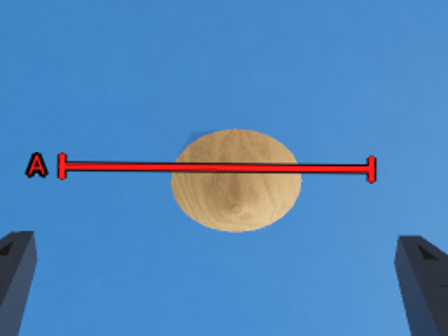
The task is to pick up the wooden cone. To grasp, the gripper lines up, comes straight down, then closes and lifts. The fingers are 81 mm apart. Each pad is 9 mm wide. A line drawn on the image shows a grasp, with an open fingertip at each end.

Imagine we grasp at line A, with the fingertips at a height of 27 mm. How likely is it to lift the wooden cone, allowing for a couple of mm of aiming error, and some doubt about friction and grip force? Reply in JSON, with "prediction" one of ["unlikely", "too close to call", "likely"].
{"prediction": "unlikely"}
